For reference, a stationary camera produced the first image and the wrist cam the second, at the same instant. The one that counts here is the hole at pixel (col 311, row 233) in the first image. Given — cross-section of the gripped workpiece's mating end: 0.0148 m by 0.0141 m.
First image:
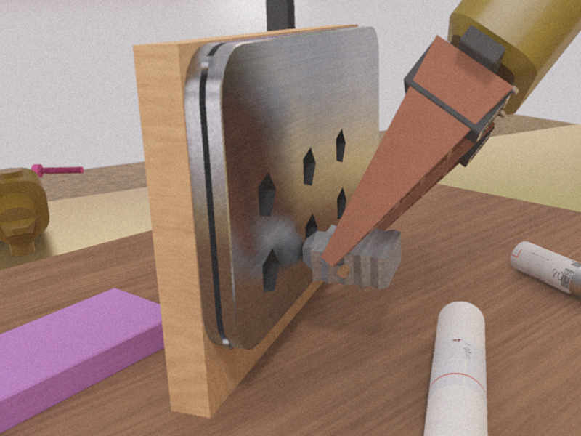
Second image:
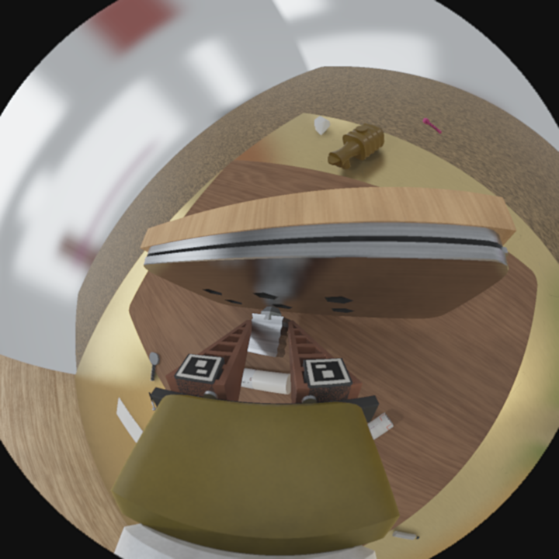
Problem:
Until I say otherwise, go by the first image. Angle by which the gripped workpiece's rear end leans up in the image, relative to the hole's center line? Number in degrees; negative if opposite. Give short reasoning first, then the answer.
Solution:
Tip at (306, 250)
30 mm back along its center line: (383, 257)
If it were straight, that would be at (383, 257)
The difference has a component of 0.0 px down in the image
At about 2.74 px/mm, that's 0.0 / 2.74 = 0.0 mm
Its rear end leans asin(0.0 / 30) = 0° that way
Answer: 0
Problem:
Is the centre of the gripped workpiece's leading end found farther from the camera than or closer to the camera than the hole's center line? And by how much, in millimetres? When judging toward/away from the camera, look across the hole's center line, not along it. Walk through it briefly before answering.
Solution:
The first image: tip at (306, 250), hole at (311, 233)
The second image: tip at (273, 307), hole at (282, 306)
Let g be the gap along the axis, d the offset away from the first image's camera, and s the offset downward in the first image
s ≈ 6.8 mm
In the first image it looks -1.4 mm out along the axis: 0.95 g + 0.32 d = -1.4
In the second image it looks -6.4 mm across the axis (right is positive): 1.0 d + 0.04 s = -6.4
Solving: g = 0.8 mm, d = -6.7 mm
Answer: 6.7 mm closer
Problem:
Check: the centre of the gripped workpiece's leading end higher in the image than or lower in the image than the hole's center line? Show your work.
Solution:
Tip at (306, 250), hole at (311, 233)
Gap along the axis ≈ 0.8 mm
Pushed straight in, it lands at (303, 250)
Its miss has a component of 17.5 px down in the image
Scale that way ≈ 2.59 px/mm
Offset = 17.5 / 2.59 = 6.8 mm
Answer: lower
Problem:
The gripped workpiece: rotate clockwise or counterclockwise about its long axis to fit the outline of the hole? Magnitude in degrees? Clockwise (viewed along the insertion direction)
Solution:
5° clockwise
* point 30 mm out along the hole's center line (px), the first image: (386, 239)
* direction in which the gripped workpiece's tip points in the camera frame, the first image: [-0.93, -0.07, 0.35]
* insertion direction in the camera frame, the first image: [-0.93, -0.07, 0.35]
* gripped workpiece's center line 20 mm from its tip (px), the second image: (268, 334)
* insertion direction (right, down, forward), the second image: [0.16, -0.94, 0.31]
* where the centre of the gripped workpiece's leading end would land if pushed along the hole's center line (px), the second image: (273, 306)
